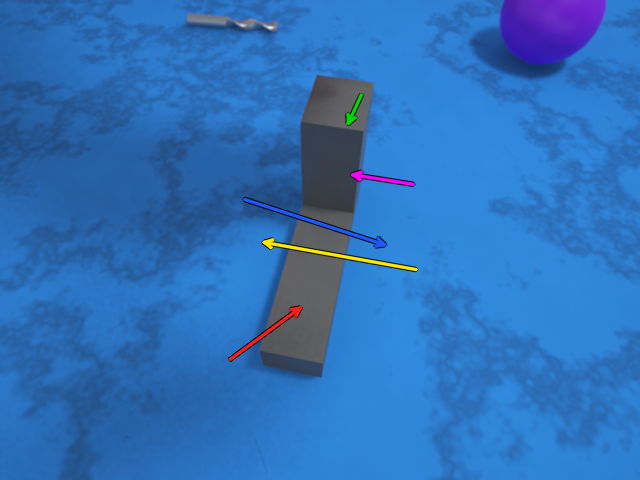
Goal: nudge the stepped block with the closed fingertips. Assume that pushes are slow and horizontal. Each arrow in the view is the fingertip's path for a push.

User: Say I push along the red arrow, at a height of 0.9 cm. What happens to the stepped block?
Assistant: It slides, and turns counterclockwise by about 15° (seen from above).
